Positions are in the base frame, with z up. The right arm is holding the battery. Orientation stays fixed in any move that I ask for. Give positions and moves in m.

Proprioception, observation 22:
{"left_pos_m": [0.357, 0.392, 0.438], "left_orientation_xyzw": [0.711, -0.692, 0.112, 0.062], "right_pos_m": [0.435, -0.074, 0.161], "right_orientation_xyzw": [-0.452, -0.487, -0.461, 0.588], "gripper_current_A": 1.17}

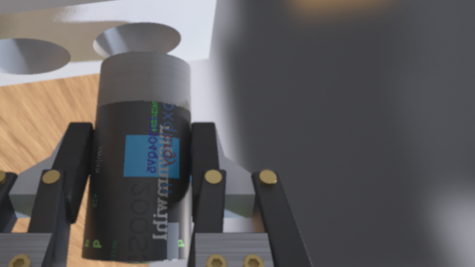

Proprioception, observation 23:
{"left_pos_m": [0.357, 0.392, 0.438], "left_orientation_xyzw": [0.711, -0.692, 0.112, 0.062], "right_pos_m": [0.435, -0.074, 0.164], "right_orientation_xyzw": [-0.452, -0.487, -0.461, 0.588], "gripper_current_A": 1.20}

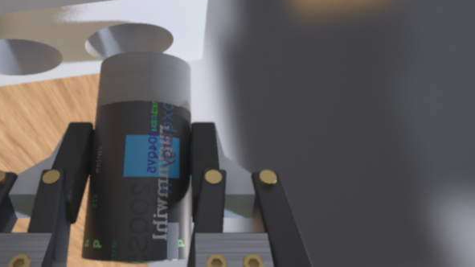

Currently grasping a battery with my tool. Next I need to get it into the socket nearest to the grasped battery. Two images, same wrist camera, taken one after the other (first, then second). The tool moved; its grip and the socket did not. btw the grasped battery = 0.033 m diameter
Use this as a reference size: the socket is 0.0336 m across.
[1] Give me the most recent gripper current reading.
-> 1.20 A
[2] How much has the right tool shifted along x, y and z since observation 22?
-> [0.000, 0.000, 0.003]
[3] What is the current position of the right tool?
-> [0.435, -0.074, 0.164]
